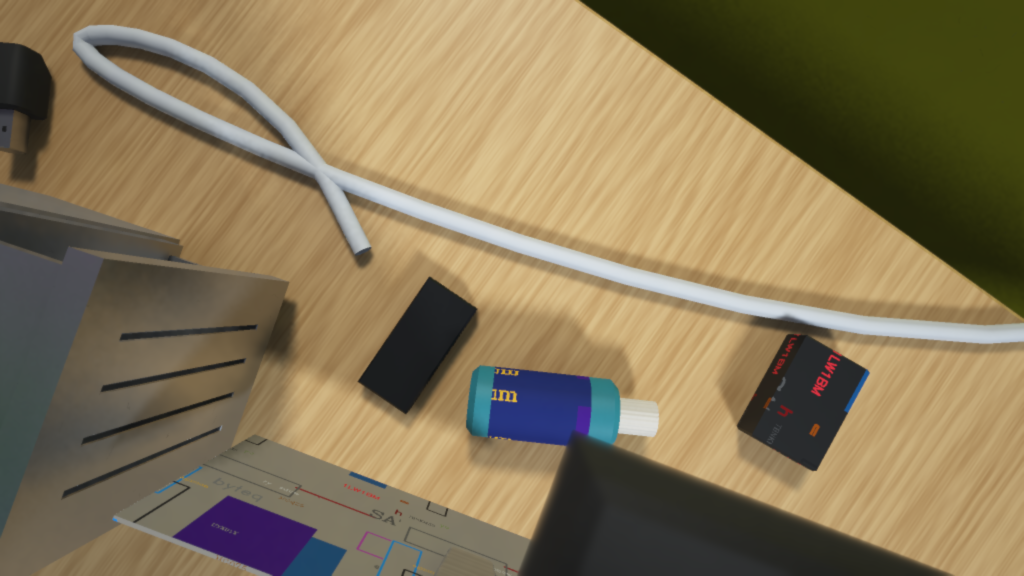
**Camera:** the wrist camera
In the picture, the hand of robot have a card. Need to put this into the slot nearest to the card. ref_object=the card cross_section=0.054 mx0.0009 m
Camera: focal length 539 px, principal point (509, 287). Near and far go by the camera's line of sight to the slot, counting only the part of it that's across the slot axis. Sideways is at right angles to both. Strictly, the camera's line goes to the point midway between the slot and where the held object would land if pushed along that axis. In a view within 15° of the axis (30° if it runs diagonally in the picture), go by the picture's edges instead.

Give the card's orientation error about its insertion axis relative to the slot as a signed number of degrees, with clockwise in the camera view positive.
-2°
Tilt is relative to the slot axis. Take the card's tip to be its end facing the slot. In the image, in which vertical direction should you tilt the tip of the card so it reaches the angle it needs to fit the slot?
Down
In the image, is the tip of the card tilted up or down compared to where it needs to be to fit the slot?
up
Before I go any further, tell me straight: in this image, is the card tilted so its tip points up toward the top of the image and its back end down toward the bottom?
Yes
